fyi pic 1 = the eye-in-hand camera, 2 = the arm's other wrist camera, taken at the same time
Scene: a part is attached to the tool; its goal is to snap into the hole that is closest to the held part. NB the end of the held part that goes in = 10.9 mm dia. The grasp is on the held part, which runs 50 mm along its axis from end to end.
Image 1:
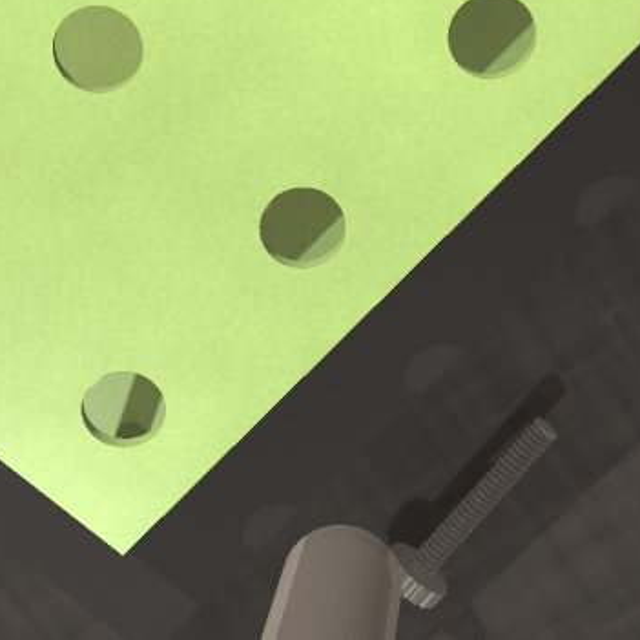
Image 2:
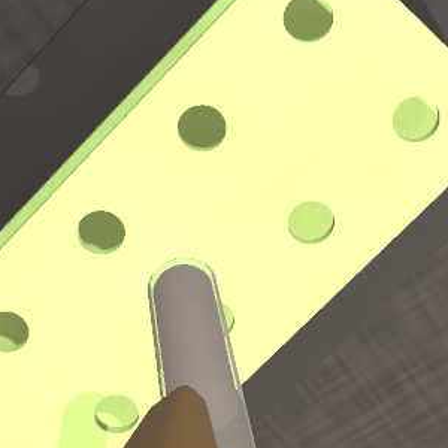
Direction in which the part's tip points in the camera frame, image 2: [-0.20, -0.43, 0.88]
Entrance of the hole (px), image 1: (302, 228)
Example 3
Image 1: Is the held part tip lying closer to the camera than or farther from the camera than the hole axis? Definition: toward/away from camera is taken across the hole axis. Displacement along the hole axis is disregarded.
Farther
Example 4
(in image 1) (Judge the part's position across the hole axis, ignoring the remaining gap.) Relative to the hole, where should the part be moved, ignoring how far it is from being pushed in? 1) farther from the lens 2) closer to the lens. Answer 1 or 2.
2
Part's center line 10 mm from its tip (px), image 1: (332, 625)
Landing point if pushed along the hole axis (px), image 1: (317, 245)
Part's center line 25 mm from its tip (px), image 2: (201, 393)
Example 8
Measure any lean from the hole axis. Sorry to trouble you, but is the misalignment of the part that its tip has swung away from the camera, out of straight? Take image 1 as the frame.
Yes
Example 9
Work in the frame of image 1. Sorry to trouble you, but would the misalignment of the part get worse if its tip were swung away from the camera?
Yes
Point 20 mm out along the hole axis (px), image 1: (305, 283)
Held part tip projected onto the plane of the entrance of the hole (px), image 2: (193, 118)
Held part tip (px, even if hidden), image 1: (343, 577)
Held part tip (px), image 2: (181, 283)
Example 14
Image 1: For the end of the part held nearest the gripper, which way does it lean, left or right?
left
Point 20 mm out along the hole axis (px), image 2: (200, 156)
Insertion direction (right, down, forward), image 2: [-0.07, -0.29, 0.95]
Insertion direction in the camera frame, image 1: [-0.06, -0.30, 0.95]
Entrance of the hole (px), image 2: (201, 128)
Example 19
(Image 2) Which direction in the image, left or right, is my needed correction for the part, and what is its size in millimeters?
Right, 2.2 mm
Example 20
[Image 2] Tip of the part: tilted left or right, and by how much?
Left by 8°
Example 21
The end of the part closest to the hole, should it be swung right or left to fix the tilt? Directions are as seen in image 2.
It should be swung right.
